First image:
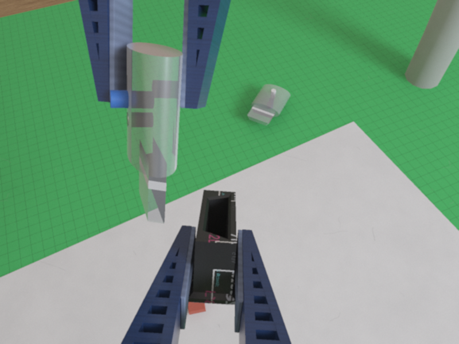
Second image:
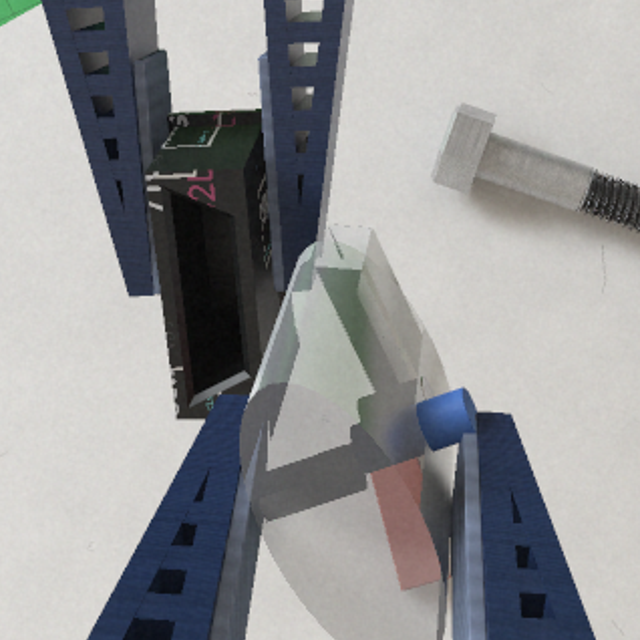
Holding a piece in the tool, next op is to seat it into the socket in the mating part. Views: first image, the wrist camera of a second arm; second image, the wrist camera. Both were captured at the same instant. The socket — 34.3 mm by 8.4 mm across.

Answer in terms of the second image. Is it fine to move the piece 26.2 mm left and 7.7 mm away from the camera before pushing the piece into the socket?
No. Roll the piece 20° clockwise, as seen from its rear end. Then make that move, and guide it straight in.
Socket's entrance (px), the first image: [218, 213]
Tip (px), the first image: [150, 206]
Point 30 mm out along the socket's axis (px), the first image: [223, 142]
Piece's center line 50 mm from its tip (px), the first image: [153, 80]
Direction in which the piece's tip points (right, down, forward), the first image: [-0.10, 0.92, 0.39]
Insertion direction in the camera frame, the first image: [-0.07, 0.92, 0.39]
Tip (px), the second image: [386, 299]
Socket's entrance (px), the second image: [208, 299]
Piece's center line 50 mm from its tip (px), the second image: [354, 481]
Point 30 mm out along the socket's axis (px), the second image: [169, 394]
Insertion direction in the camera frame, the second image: [0.04, -0.36, 0.93]
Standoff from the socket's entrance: 0.9 mm
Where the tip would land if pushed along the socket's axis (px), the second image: [387, 297]
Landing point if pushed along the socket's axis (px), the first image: [150, 208]

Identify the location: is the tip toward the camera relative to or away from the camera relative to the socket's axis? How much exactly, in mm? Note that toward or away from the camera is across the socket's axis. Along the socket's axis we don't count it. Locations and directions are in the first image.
Away, 3.4 mm

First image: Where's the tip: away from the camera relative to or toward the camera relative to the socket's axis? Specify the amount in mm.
Away, 3.4 mm

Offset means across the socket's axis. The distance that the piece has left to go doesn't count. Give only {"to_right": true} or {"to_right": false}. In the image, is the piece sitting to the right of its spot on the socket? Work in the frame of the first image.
{"to_right": false}
